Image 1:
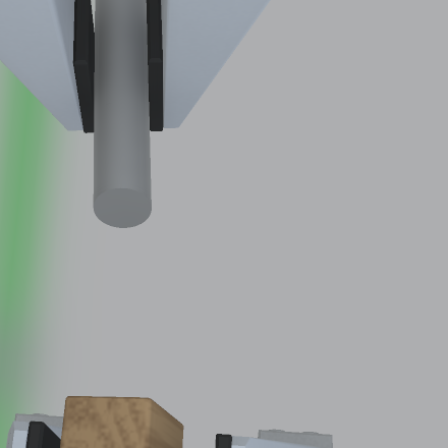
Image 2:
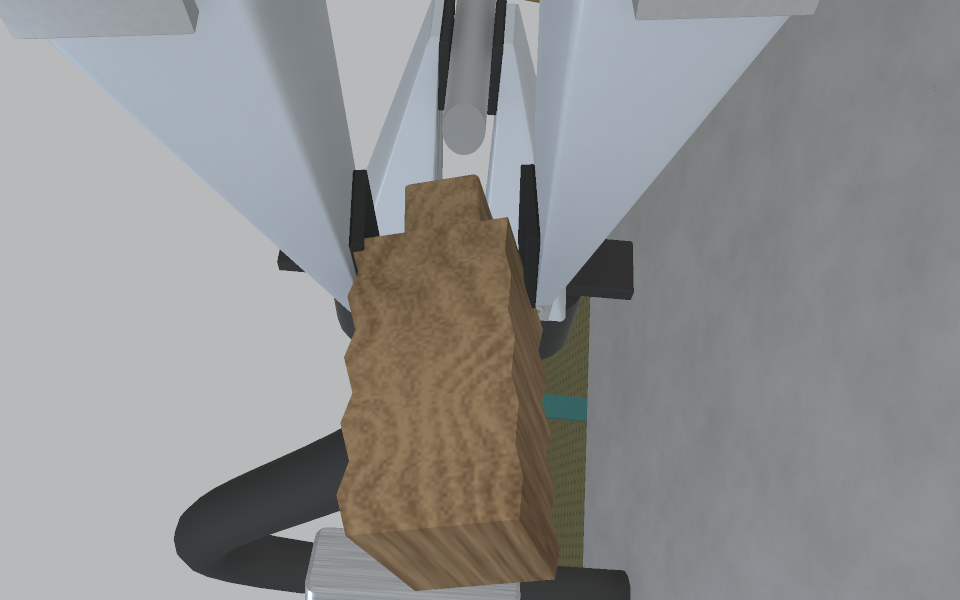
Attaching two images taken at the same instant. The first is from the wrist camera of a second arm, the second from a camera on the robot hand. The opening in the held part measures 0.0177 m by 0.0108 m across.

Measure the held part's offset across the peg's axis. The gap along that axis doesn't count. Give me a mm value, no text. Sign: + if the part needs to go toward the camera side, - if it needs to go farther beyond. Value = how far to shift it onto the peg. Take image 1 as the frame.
10
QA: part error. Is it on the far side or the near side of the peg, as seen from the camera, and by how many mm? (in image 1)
Far side, 10 mm
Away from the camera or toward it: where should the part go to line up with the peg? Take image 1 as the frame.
Toward it
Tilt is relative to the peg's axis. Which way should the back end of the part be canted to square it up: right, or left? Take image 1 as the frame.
It should be canted right.
